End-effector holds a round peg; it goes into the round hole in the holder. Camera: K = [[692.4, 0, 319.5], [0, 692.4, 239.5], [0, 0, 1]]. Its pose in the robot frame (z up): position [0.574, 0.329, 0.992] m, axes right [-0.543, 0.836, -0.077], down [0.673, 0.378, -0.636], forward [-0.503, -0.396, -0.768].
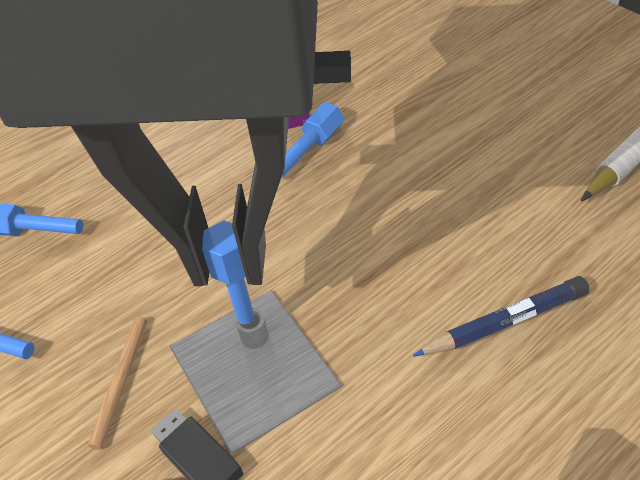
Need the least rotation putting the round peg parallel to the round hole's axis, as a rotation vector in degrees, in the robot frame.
[0, 0, 0]
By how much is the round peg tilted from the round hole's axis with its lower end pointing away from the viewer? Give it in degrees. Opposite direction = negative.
0.0
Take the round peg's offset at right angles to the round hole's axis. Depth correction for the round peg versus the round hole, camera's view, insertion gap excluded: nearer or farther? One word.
nearer
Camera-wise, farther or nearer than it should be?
Farther
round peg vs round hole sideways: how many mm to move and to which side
1.5 mm, right
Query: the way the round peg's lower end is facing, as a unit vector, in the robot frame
[0.00, 0.00, -1.00]
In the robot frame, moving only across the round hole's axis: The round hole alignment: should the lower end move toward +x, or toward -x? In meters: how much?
+x, 0.0002 m
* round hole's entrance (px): (249, 319)
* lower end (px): (245, 316)
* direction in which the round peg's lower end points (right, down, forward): [0.08, 0.64, 0.77]
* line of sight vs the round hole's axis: 34.5°
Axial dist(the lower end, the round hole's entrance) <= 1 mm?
yes
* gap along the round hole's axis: 0.0002 m
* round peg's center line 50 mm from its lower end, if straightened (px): (226, 249)
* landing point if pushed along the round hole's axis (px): (245, 317)
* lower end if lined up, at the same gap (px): (249, 319)
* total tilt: 0.0°
